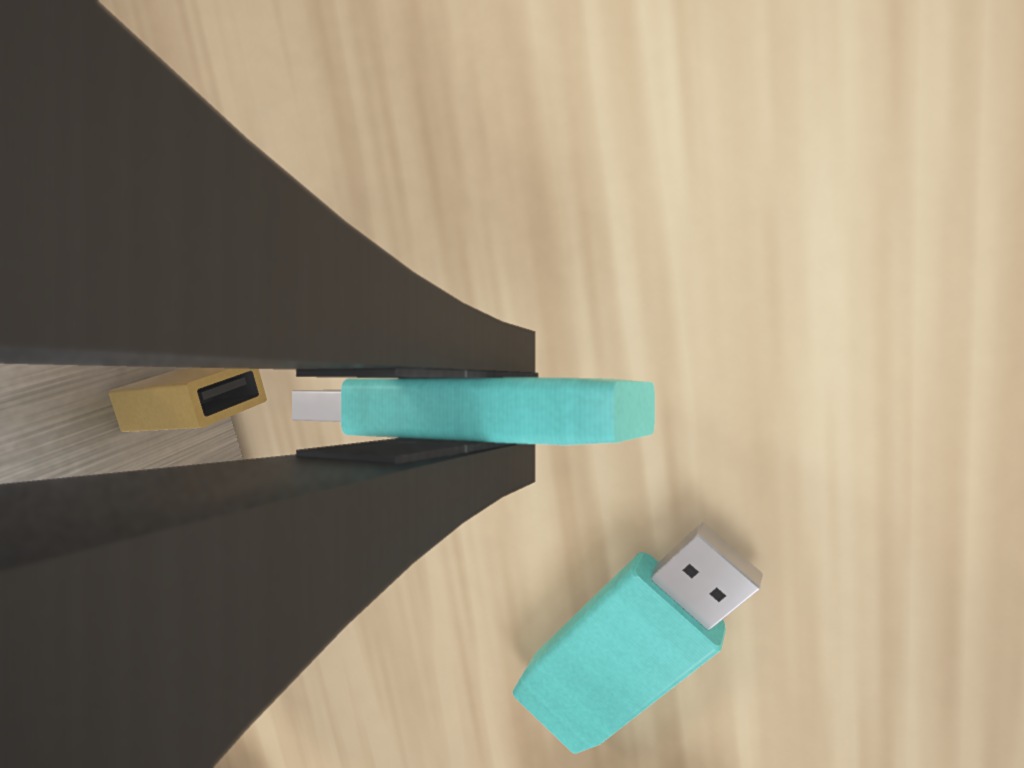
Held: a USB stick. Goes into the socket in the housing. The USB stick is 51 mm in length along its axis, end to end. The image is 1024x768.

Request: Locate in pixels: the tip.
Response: (319, 404)
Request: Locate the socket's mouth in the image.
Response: (229, 392)
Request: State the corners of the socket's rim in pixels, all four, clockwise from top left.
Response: (196, 389), (252, 369), (259, 395), (204, 417)
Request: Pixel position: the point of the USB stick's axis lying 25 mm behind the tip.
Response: (455, 406)
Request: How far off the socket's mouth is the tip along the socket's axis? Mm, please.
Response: 23 mm
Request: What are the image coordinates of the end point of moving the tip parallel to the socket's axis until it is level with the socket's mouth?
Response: (217, 411)
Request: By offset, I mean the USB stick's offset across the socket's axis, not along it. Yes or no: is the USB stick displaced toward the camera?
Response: Yes
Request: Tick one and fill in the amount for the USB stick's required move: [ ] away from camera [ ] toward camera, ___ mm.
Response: Away from camera, 3 mm
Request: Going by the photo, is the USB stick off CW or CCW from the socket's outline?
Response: It's off 16° CW.
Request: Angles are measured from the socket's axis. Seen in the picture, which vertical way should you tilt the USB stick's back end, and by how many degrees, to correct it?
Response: Up, 4°
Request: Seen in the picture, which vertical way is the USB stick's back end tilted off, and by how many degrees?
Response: Down, 4°
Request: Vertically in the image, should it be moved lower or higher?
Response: Higher
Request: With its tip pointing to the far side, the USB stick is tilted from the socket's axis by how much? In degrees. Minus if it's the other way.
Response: 1
